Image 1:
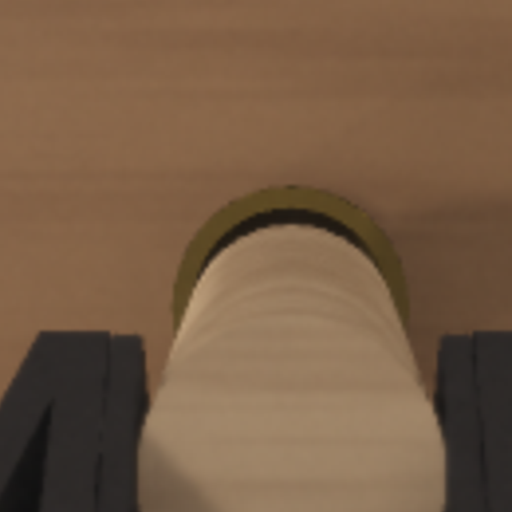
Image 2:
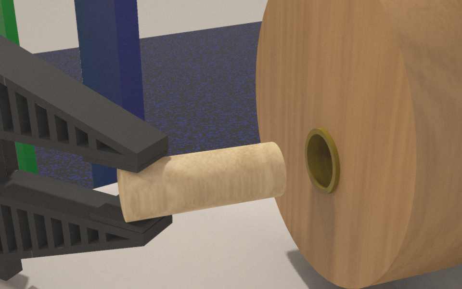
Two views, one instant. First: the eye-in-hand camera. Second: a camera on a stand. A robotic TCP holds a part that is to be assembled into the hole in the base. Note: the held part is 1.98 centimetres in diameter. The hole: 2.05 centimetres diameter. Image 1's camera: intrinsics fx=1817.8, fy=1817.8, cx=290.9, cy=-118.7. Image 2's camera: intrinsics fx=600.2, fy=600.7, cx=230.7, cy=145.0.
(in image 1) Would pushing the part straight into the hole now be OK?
Yes. It's lined up and straight, so guide it straight in.
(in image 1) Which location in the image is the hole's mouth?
(290, 307)
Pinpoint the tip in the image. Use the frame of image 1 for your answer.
(291, 331)
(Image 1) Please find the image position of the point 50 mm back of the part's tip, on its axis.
(291, 455)
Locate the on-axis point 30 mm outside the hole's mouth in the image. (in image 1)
(289, 357)
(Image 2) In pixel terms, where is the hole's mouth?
(319, 161)
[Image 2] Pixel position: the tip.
(275, 169)
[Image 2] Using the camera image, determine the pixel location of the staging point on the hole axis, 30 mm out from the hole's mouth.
(243, 173)
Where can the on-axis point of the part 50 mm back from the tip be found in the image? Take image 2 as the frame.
(137, 190)
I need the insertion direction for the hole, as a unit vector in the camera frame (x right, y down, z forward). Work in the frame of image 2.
[0.94, -0.13, 0.30]
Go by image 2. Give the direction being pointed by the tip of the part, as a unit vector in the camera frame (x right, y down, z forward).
[0.95, -0.13, 0.30]
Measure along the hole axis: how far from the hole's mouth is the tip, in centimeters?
1.77 cm
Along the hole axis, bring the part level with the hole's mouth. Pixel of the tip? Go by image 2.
(319, 162)
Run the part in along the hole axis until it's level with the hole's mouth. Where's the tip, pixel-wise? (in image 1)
(291, 304)
